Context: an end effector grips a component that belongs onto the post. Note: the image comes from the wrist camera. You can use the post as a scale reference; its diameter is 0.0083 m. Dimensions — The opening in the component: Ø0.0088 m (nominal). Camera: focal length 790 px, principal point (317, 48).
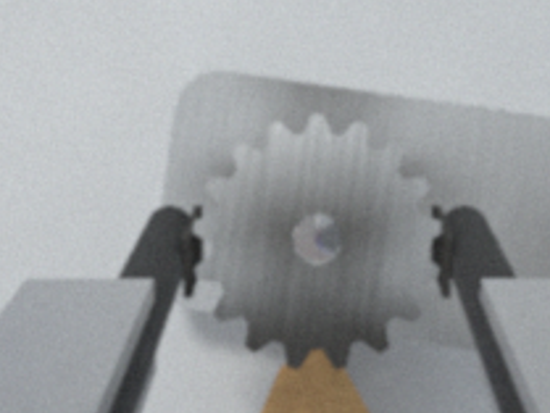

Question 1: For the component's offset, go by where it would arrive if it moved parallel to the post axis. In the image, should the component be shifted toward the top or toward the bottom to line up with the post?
Toward the bottom

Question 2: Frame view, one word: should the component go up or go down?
down

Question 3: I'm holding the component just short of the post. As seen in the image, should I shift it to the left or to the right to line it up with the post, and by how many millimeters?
To the right, 3.4 mm

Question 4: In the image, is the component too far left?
Yes

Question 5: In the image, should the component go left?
No

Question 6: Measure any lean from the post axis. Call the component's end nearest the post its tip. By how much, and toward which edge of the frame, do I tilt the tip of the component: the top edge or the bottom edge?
10.8° toward the top edge

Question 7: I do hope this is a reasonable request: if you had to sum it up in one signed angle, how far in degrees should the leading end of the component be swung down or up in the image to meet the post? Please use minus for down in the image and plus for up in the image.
+10.8°

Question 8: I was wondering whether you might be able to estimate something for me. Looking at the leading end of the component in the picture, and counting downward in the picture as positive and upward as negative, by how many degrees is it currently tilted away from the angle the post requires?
+10.8°
